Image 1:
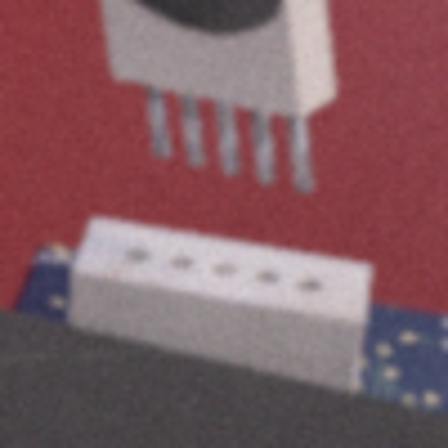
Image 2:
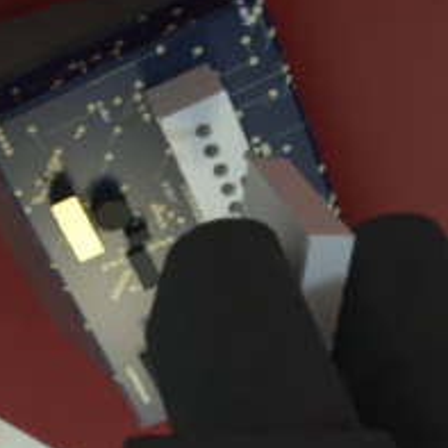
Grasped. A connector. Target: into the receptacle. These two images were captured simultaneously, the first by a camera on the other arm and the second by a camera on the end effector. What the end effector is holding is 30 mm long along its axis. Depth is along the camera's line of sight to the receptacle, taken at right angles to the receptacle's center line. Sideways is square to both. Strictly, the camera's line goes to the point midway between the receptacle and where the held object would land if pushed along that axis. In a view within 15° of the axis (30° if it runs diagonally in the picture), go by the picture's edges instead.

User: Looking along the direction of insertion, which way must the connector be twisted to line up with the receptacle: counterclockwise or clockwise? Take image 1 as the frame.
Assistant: counterclockwise
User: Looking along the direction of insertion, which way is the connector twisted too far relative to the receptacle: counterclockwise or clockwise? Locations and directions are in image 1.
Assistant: clockwise
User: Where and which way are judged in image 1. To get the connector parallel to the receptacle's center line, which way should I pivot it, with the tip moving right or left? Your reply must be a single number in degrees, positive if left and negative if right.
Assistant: 11.7
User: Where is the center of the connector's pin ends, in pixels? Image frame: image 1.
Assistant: (231, 170)
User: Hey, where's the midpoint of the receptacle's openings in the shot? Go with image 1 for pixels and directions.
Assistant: (222, 268)
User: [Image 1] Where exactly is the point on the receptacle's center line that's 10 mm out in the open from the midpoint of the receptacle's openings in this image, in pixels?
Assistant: (233, 159)
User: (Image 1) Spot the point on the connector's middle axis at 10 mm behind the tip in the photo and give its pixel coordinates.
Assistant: (217, 56)
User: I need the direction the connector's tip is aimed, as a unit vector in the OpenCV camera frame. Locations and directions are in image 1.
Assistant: [0.16, 0.95, 0.28]
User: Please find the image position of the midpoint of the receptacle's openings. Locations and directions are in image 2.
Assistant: (220, 170)
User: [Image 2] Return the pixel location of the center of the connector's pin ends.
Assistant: (241, 205)
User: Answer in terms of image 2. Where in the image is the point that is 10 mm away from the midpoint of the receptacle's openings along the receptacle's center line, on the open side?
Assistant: (243, 210)
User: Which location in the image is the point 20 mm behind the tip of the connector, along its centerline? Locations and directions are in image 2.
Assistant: (286, 274)
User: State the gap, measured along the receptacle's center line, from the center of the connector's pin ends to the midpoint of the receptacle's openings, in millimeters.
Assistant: 9
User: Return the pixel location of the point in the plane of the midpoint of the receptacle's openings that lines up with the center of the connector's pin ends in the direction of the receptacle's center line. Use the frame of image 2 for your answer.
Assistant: (220, 170)
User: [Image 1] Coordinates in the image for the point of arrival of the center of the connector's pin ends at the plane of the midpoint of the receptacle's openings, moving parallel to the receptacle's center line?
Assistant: (222, 268)
